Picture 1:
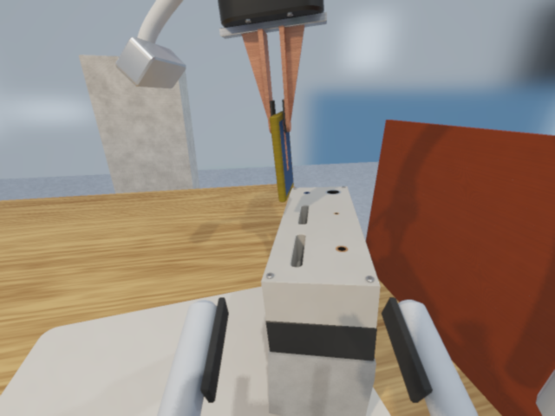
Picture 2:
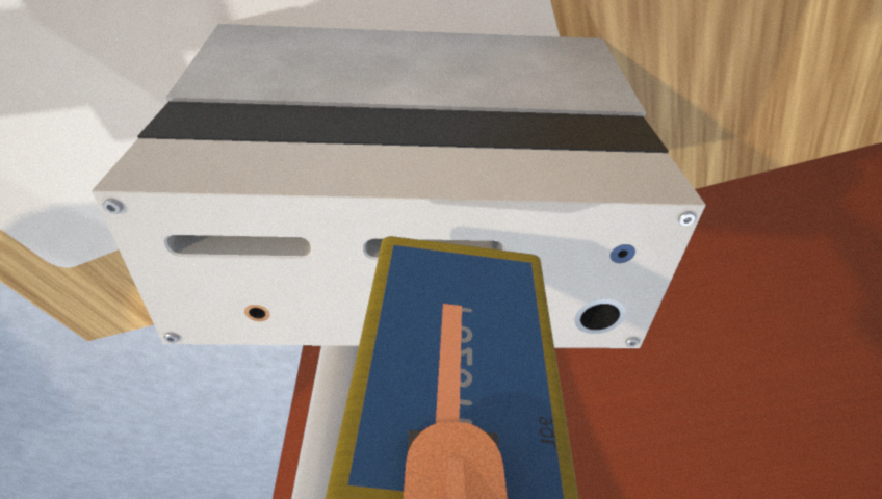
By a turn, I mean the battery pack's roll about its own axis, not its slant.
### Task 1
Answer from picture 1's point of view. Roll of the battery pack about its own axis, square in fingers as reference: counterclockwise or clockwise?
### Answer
clockwise

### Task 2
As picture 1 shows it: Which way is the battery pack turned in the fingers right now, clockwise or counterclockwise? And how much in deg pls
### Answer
clockwise, 4.6 degrees

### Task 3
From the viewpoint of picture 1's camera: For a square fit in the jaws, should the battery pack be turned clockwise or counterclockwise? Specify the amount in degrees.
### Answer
counterclockwise, 4.6 degrees

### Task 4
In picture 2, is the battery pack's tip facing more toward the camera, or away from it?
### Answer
away
